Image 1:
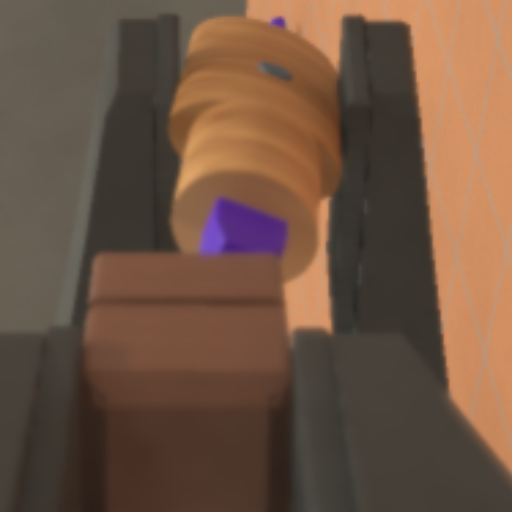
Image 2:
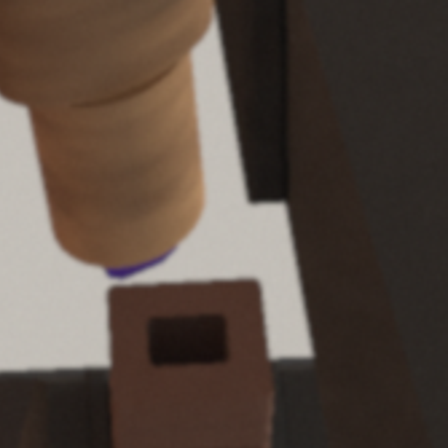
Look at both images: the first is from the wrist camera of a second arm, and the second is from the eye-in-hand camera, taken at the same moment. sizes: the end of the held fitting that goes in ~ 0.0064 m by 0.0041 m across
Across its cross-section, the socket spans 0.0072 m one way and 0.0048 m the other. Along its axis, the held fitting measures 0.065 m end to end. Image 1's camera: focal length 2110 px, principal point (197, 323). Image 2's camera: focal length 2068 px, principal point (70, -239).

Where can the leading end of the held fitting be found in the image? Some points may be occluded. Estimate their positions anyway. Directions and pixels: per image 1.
(241, 262)
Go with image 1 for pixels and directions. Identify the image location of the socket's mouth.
(187, 325)
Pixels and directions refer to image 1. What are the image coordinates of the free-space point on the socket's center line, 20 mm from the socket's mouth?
(187, 237)
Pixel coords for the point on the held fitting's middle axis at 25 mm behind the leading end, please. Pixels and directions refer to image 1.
(252, 170)
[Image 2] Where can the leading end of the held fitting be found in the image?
(136, 260)
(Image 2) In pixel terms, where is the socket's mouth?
(188, 340)
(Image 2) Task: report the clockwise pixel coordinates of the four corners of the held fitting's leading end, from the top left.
(108, 257), (151, 239), (163, 262), (120, 281)
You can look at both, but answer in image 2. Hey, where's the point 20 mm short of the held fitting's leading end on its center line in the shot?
(115, 124)
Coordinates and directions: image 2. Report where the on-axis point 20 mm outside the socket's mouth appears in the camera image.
(189, 217)
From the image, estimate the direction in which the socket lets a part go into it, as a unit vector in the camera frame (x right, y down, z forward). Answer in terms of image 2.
[0.04, 0.70, 0.72]
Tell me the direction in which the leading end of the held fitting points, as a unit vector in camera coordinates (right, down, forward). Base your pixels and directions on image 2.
[0.10, 0.69, 0.72]
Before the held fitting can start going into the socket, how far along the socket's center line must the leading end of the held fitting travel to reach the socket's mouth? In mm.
13.7 mm
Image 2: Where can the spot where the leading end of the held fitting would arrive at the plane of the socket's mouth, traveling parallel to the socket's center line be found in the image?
(138, 341)
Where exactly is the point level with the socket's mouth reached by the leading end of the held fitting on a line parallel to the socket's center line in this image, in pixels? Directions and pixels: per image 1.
(245, 324)
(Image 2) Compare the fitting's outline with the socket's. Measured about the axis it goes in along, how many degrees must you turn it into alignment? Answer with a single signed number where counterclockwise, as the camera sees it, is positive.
-21 degrees
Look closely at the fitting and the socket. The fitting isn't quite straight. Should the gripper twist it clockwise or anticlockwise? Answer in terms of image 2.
clockwise
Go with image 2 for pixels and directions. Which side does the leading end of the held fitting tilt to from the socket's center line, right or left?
right
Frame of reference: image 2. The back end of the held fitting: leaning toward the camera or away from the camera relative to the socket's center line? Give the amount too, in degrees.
0°
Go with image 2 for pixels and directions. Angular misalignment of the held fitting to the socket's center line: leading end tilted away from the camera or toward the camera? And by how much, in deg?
0°
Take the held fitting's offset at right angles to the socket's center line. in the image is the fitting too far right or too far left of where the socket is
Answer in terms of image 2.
too far left
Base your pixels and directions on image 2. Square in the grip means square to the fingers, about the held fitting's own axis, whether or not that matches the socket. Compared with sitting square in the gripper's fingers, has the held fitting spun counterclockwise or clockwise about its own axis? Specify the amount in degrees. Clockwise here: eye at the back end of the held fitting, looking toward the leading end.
counterclockwise, 21°
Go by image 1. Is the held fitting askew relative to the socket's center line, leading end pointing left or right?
left
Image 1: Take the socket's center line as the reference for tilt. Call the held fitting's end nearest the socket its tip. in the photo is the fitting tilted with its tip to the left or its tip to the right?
left
